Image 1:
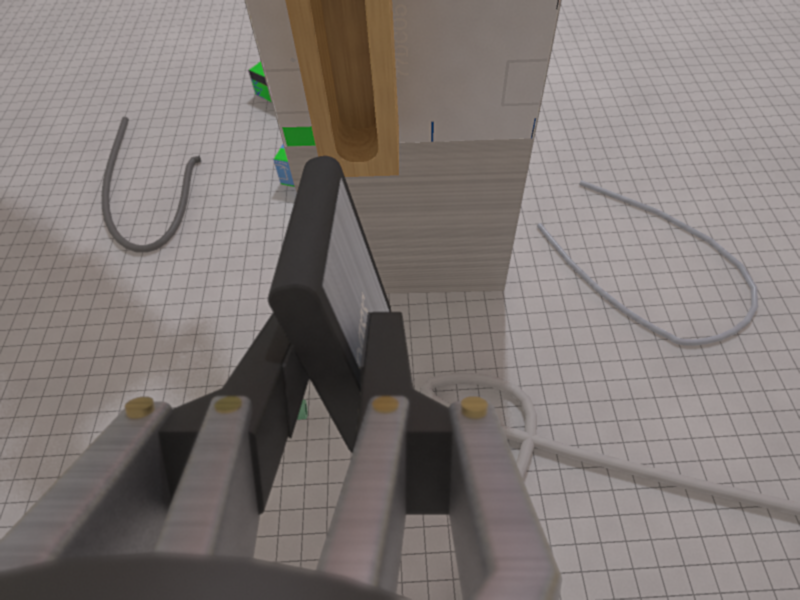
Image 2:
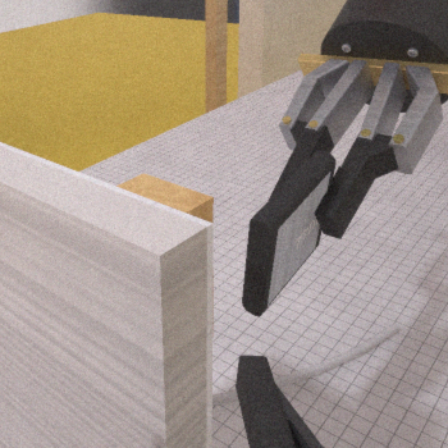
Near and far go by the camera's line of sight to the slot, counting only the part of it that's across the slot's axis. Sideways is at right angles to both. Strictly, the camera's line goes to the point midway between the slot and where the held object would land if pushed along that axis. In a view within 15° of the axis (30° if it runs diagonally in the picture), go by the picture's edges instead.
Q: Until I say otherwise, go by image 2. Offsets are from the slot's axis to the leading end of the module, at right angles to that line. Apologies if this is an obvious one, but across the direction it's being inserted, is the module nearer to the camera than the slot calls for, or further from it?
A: further

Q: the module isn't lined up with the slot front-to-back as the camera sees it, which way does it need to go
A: forward, toward the camera

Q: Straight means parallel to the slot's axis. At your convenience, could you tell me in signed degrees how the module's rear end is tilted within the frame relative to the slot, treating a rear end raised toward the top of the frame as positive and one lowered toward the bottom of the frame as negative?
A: +9°

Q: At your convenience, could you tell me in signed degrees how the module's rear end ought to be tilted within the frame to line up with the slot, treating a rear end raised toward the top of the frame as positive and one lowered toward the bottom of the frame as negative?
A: -9°

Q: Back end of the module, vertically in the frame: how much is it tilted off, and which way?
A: 9°, up

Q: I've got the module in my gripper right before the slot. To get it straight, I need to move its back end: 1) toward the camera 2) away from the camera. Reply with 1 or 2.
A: 2

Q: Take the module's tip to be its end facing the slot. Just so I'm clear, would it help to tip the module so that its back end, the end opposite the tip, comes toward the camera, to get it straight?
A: No

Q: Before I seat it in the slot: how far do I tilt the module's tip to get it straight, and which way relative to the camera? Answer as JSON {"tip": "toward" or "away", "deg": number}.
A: {"tip": "toward", "deg": 10}

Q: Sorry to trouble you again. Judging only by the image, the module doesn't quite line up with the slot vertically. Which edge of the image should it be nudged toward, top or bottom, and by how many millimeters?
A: Top, 12 mm
